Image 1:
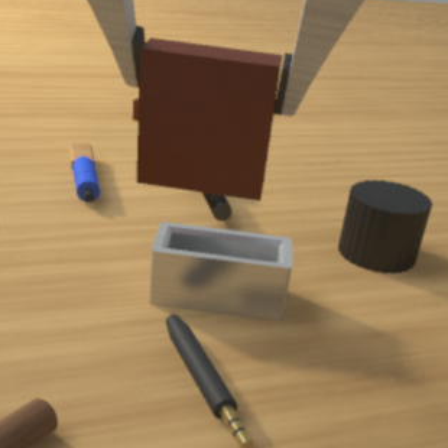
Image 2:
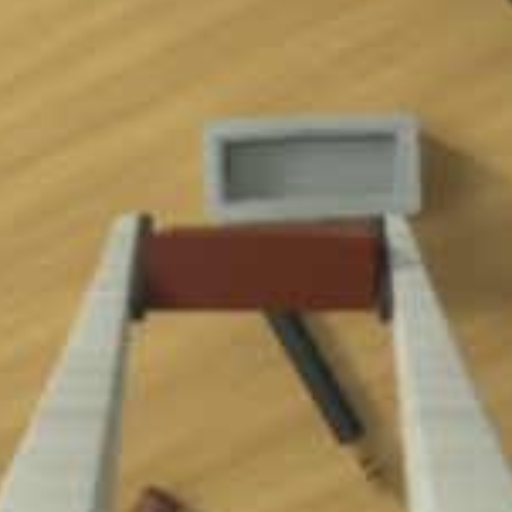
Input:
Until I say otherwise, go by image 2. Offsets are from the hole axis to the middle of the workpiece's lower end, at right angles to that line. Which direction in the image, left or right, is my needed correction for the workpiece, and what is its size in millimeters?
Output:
Right, 7 mm

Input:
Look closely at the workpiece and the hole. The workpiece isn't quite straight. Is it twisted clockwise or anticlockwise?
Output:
clockwise

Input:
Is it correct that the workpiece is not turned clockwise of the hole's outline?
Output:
No

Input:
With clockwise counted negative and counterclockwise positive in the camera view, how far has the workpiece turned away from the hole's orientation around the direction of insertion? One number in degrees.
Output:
-3°

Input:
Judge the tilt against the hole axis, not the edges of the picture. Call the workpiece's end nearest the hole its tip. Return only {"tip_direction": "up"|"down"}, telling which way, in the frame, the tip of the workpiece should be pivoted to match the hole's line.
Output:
{"tip_direction": "down"}

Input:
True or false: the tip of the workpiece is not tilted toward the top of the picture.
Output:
False

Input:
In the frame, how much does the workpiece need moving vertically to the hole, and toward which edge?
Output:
17 mm, toward the top edge

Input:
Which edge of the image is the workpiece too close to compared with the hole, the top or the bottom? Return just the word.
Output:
bottom
